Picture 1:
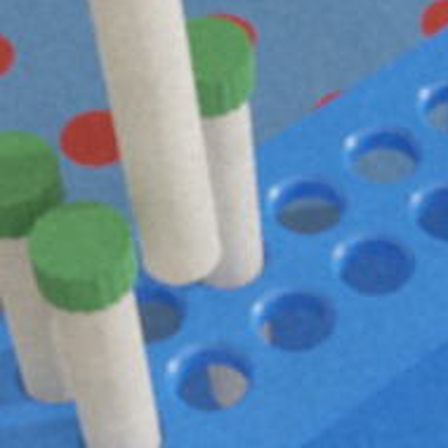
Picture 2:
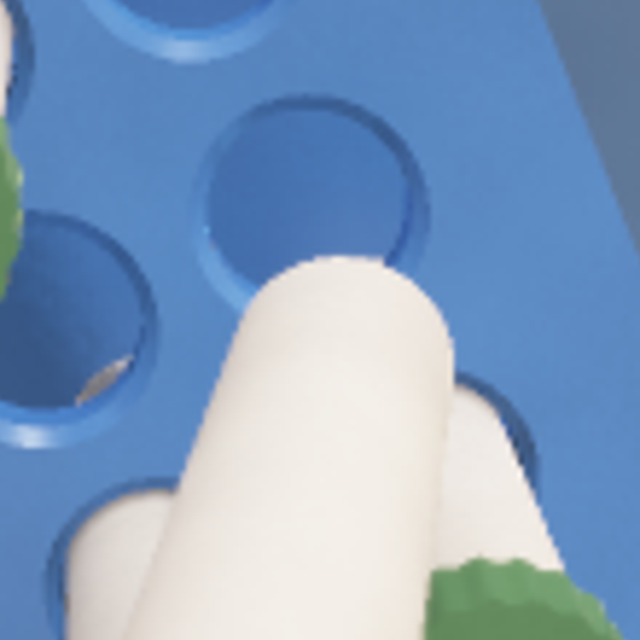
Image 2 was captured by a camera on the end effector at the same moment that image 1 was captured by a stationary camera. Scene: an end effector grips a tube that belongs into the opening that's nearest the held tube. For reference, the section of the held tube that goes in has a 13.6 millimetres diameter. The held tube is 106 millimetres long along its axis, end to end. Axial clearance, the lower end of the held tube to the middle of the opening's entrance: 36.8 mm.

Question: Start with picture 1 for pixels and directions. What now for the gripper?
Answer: Swing the tube's tail end 6.8° to the near side, pivoting on its tip. Shift the tube 1.9 mm right. Then guide it straight in.
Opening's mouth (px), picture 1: [210, 376]
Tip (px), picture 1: [182, 259]
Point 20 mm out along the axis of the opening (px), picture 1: [201, 313]
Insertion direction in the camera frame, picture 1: [0.01, 0.62, 0.78]
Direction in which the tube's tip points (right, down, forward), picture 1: [0.06, 0.71, 0.71]
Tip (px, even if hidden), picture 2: [344, 363]
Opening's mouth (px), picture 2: [310, 216]
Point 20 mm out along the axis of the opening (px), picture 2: [327, 275]
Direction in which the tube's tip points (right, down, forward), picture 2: [-0.03, -0.39, 0.92]
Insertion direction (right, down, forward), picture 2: [-0.15, -0.38, 0.91]
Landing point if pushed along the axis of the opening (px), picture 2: [310, 244]
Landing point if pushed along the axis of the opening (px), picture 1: [200, 379]
